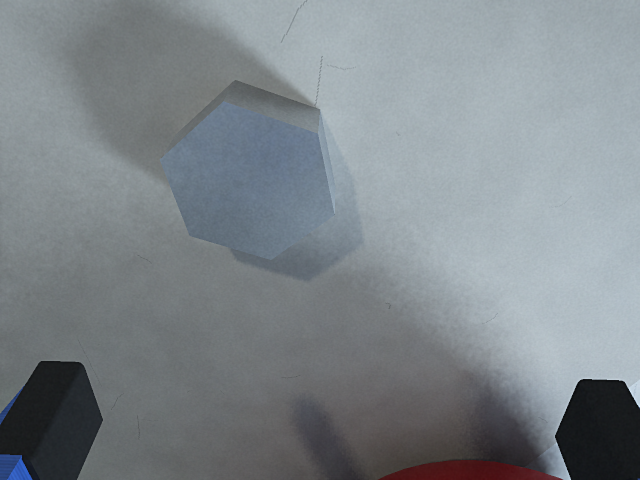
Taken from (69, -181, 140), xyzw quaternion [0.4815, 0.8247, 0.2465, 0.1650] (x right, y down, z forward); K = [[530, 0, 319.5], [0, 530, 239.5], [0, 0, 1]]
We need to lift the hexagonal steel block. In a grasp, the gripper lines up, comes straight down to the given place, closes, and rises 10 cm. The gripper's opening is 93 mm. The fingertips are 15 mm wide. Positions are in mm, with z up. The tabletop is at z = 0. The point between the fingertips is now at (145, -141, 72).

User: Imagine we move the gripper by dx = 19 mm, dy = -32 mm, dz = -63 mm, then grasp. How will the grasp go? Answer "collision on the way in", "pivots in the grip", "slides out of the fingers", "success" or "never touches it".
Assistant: slides out of the fingers
